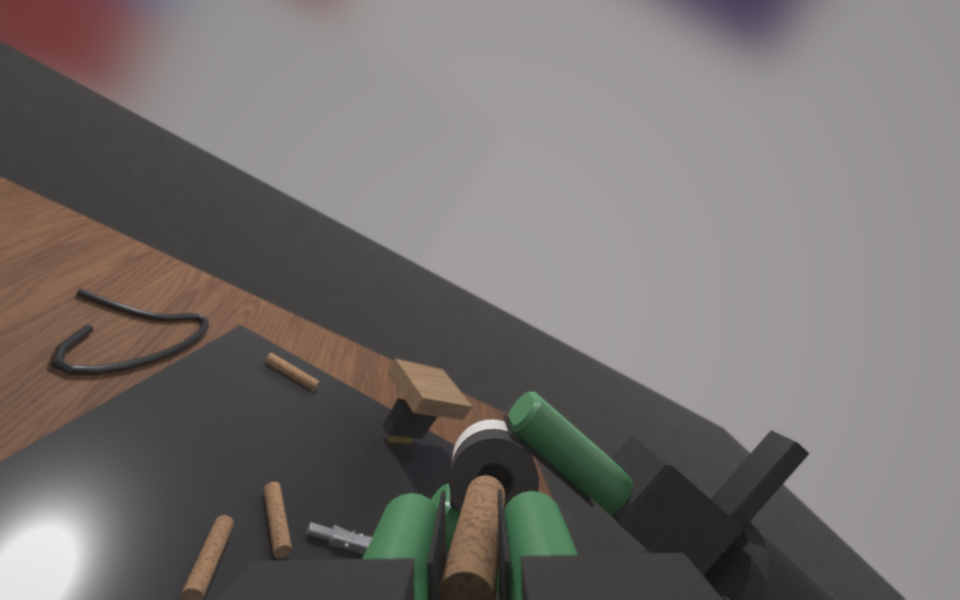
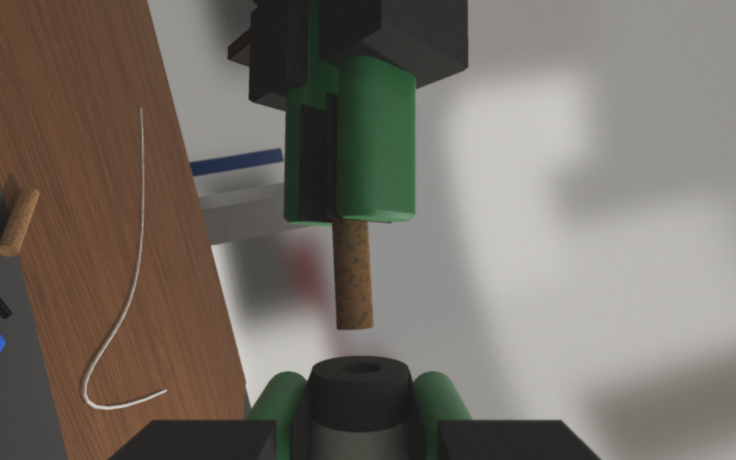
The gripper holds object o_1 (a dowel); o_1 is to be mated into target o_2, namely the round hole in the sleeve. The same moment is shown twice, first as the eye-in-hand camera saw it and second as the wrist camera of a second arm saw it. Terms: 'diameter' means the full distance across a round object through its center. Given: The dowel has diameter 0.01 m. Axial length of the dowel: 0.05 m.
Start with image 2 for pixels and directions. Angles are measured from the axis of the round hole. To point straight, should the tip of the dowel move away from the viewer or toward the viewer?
away

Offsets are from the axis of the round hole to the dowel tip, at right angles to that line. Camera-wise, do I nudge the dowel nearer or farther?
nearer

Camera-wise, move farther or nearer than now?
Nearer

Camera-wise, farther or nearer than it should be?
Farther

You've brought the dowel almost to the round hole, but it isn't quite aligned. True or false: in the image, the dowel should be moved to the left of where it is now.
False

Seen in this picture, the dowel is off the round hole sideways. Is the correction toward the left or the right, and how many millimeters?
Toward the right, 1 mm

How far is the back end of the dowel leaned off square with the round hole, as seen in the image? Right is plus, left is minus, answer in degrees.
-3°
